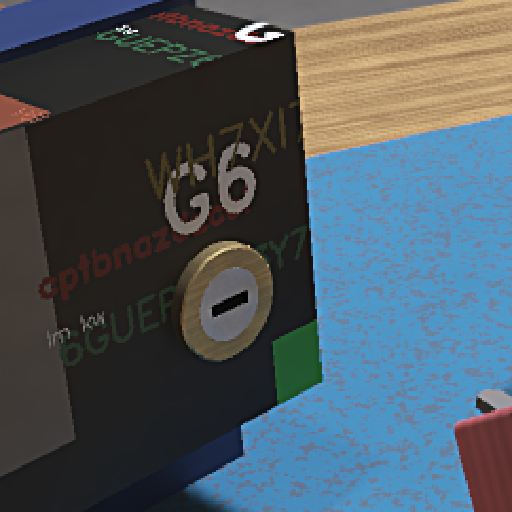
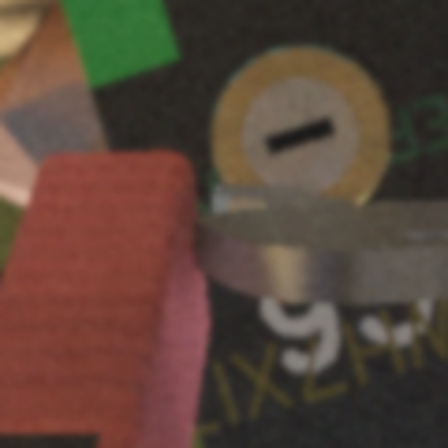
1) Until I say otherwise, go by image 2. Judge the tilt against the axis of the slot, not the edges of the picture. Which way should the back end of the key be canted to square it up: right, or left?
It should be canted left.
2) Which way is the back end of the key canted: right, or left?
It's canted right.
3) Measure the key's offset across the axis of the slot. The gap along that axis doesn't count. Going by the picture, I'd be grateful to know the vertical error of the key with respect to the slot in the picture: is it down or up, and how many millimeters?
Down, 3 mm
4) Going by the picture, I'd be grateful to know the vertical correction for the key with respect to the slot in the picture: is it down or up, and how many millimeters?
Up, 3 mm
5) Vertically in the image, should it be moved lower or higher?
Higher
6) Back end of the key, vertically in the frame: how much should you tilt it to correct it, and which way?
2°, up
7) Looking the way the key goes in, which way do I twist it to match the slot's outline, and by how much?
Counterclockwise, 17°
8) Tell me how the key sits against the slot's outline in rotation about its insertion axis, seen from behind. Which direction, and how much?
Clockwise, 17 degrees
